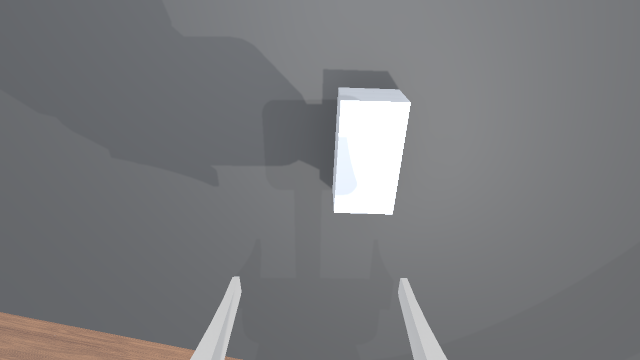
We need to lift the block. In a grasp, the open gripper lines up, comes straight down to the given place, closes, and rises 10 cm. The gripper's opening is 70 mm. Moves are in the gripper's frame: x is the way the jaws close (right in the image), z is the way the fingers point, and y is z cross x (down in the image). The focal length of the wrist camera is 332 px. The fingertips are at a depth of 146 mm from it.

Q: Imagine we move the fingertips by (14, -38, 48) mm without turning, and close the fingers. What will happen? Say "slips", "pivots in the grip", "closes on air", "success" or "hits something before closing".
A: success

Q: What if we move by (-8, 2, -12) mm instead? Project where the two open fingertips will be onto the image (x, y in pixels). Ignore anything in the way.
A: (214, 308) and (384, 309)

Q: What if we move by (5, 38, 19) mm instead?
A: (264, 310) and (392, 311)

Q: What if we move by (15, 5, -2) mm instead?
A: (273, 296) and (431, 297)

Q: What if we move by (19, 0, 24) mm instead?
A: (288, 248) and (426, 249)

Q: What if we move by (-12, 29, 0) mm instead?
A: (221, 328) and (366, 329)

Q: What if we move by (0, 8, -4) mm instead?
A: (240, 302) and (398, 303)

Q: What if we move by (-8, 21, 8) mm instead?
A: (231, 303) and (373, 304)
